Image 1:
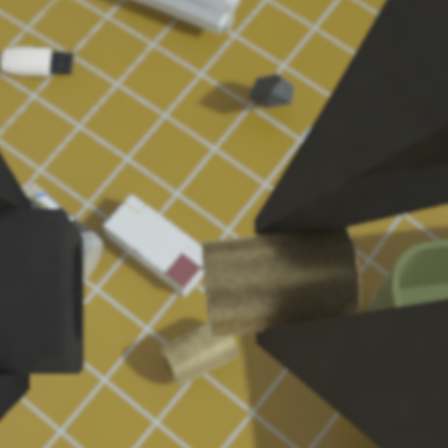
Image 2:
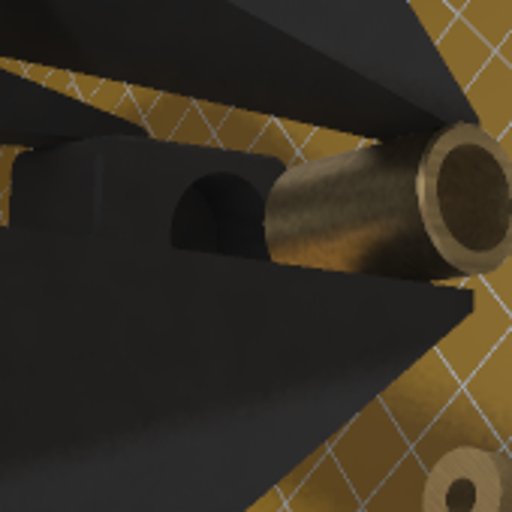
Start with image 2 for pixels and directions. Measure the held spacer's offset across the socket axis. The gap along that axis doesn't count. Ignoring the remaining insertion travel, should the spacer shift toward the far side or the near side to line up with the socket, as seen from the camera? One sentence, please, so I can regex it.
It should shift toward the far side.
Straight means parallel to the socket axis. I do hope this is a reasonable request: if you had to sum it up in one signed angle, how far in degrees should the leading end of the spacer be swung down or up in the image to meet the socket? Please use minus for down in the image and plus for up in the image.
+6°
